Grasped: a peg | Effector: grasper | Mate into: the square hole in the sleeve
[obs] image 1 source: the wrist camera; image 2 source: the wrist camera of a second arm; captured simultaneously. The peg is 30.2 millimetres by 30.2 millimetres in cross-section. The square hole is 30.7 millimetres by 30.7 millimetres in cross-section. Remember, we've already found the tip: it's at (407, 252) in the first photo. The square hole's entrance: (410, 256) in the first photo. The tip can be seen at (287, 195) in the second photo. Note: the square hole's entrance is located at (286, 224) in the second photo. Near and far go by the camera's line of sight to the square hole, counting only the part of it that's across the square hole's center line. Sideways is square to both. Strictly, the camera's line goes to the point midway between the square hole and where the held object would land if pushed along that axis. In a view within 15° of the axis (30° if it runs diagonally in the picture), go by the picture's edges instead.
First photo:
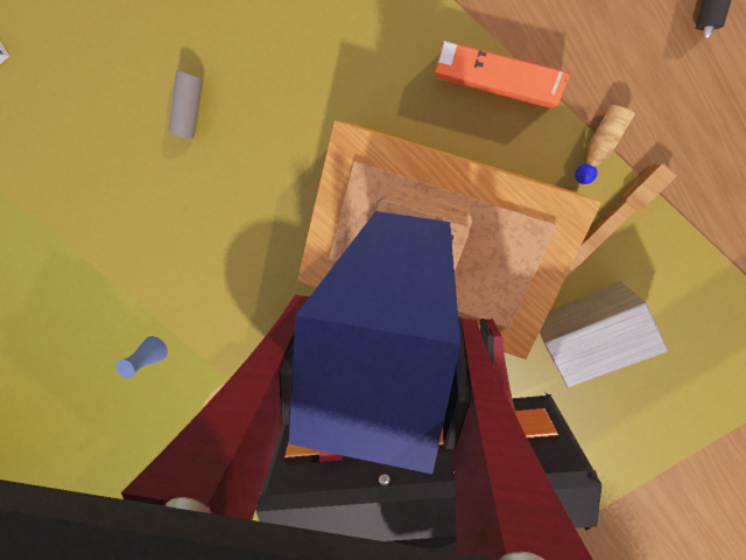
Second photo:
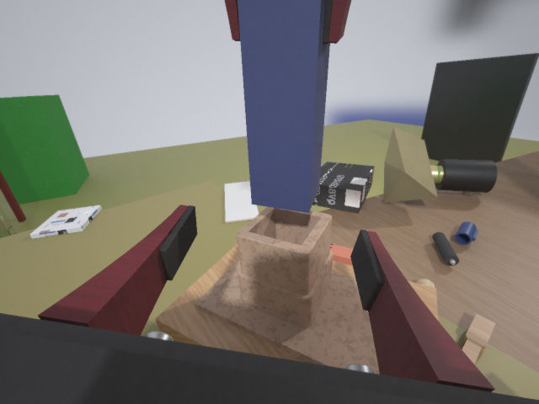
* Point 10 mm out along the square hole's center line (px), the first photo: (407, 262)
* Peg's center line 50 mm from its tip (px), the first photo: (394, 299)
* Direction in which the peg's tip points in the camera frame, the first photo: [0.15, -0.35, 0.93]
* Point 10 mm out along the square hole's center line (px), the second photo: (285, 208)
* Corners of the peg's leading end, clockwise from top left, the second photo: (270, 182), (319, 187), (308, 213), (251, 204)
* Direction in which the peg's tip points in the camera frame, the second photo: [0.03, 0.88, 0.47]
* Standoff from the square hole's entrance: 14.9 mm
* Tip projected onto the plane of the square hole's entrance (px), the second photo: (287, 219)
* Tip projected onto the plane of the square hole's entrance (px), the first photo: (410, 244)
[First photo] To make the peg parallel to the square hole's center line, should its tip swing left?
No
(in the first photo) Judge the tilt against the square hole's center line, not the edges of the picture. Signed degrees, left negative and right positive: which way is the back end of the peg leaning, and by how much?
+2.9°
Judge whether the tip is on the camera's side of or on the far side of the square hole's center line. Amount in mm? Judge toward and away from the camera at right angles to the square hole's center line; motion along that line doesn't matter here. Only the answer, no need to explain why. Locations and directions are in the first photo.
Camera's side, 5.5 mm
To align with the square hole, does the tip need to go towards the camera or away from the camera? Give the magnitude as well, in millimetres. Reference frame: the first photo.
Away, 5.5 mm
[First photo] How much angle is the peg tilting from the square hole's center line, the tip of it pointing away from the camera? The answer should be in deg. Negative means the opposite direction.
-1.4
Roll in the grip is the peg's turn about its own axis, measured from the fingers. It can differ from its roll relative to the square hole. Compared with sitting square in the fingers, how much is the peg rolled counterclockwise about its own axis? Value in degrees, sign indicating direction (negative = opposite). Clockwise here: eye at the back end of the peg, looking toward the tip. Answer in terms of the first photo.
0.1
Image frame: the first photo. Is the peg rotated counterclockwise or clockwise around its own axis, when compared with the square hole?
Counterclockwise
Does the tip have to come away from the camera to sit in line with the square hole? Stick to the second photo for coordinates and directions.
No
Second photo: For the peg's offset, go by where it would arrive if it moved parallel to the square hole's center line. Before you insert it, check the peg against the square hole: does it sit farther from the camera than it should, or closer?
Farther
